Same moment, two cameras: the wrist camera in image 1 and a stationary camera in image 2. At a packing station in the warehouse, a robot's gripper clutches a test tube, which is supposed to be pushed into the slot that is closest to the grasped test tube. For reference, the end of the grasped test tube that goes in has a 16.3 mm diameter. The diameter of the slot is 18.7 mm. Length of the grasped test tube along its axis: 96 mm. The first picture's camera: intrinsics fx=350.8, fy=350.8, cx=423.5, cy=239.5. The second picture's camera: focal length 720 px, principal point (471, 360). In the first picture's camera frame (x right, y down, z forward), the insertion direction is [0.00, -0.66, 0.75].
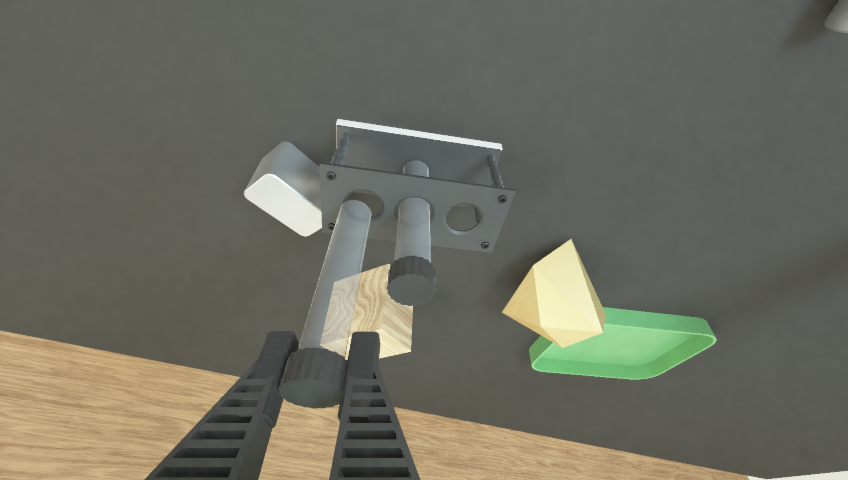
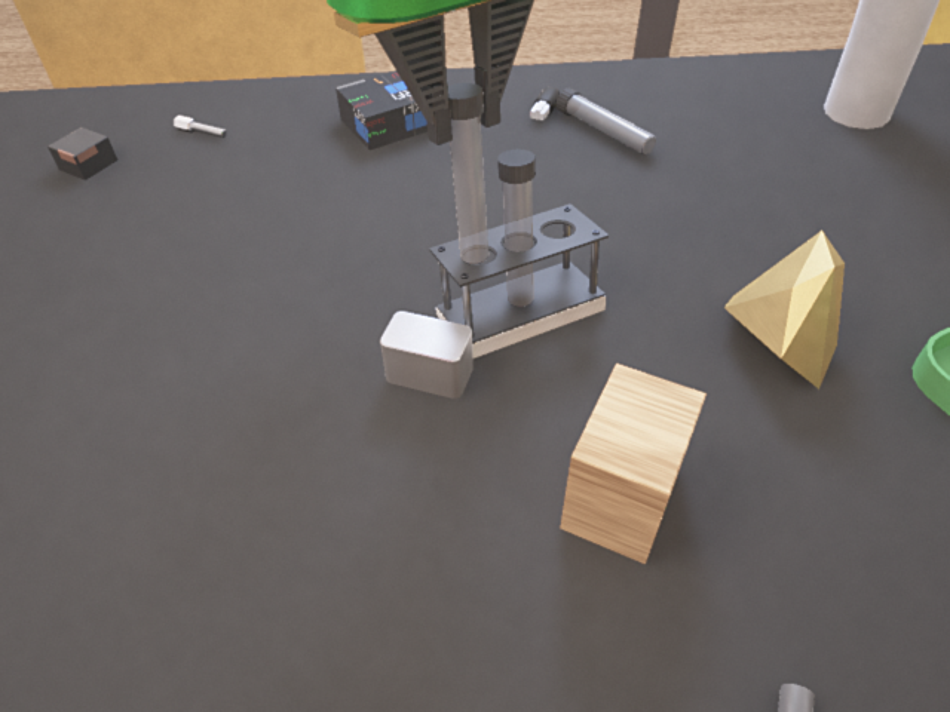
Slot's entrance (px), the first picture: (363, 206)
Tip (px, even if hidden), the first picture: (355, 211)
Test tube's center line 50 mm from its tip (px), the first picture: (338, 284)
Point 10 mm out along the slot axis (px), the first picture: (361, 218)
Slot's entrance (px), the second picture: (478, 254)
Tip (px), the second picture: (474, 256)
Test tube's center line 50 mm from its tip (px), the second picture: (468, 176)
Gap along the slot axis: 1.5 mm
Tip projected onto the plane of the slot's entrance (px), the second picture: (474, 259)
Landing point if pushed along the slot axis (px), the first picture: (356, 210)

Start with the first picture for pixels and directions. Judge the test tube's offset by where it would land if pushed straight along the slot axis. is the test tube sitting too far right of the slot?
no

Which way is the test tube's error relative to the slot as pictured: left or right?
Left

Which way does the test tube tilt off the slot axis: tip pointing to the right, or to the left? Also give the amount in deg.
0°

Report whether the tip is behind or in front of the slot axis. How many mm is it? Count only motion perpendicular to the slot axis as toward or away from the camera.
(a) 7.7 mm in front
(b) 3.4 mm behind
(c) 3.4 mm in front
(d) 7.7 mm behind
b

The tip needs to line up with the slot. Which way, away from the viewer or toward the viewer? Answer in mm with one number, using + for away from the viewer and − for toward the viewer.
-3.4

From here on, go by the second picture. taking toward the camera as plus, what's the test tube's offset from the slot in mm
+4.1 mm

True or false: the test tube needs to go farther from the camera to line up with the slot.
True

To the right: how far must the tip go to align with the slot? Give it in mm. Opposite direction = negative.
2.2
